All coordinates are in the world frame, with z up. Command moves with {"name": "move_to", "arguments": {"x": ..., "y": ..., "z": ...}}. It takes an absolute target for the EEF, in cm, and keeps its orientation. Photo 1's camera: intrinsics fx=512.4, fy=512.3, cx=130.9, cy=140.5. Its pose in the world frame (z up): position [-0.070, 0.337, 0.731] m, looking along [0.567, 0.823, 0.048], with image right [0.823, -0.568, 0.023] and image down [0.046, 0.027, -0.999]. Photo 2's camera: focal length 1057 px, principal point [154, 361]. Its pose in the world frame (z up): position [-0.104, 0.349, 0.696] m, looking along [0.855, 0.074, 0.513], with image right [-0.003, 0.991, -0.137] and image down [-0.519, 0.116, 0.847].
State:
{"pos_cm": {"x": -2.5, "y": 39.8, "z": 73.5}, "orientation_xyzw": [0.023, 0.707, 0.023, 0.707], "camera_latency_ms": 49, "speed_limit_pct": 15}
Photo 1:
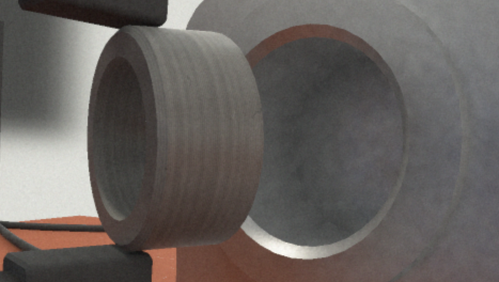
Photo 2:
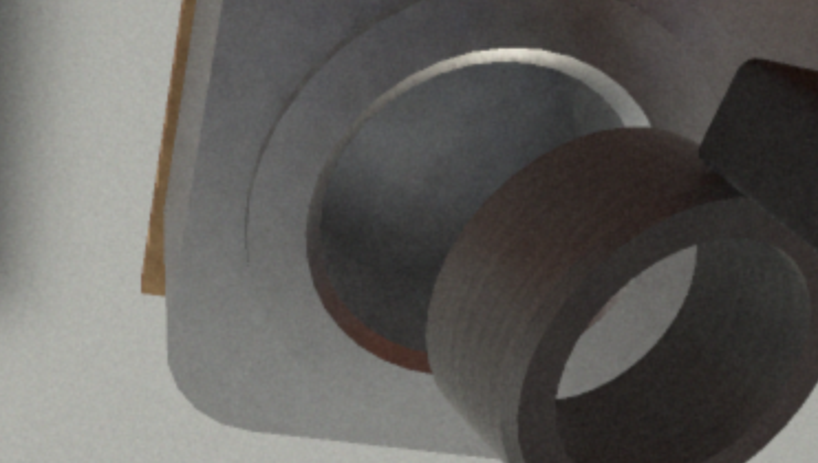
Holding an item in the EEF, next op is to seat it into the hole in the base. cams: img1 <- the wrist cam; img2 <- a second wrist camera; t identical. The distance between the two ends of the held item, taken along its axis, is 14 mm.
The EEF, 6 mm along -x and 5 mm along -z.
{"name": "move_to", "arguments": {"x": -3.1, "y": 39.8, "z": 73.0}}

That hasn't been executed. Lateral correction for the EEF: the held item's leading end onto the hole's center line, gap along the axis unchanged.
{"name": "move_to", "arguments": {"x": -2.5, "y": 39.2, "z": 73.5}}
